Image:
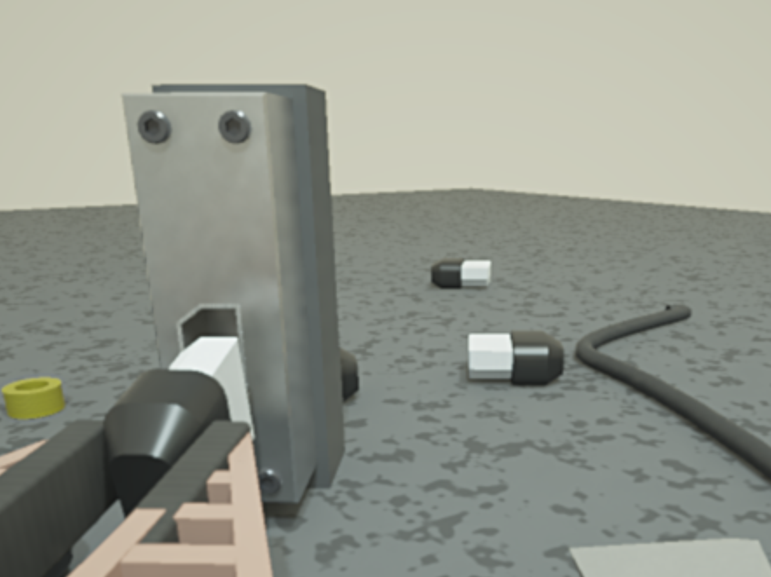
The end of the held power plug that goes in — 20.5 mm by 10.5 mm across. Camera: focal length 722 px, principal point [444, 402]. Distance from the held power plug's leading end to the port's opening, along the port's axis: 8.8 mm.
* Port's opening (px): [213, 361]
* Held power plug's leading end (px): [217, 388]
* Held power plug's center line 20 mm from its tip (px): [177, 450]
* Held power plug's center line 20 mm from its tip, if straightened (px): [175, 430]
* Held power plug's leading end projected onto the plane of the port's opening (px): [232, 374]

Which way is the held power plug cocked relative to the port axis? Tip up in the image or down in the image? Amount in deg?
10.4 deg up

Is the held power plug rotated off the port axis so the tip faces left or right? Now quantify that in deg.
1.2 deg right

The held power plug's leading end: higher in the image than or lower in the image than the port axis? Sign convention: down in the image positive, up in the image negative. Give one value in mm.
2.5
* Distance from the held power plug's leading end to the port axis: 4.3 mm
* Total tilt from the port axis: 10.5 deg
